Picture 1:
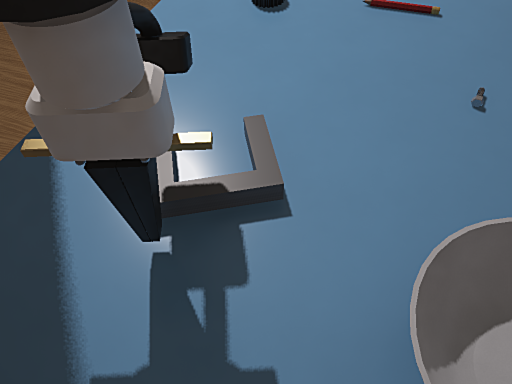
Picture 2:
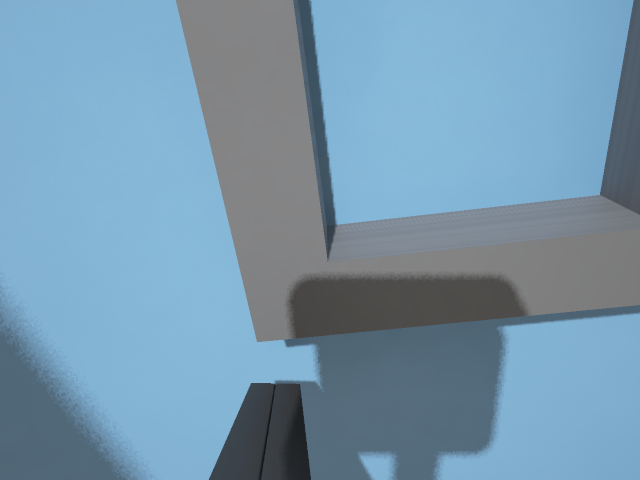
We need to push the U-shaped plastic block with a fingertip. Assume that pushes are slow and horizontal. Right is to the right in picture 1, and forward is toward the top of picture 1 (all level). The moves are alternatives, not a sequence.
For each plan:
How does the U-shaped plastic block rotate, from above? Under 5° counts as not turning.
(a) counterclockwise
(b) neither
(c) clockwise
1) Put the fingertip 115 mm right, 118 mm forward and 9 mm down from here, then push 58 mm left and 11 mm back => a
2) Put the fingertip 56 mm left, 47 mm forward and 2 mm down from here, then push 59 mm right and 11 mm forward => b
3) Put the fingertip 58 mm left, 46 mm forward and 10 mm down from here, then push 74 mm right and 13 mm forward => b
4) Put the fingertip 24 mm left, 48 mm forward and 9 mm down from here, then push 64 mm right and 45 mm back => a
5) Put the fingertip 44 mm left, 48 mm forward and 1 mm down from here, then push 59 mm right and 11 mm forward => b
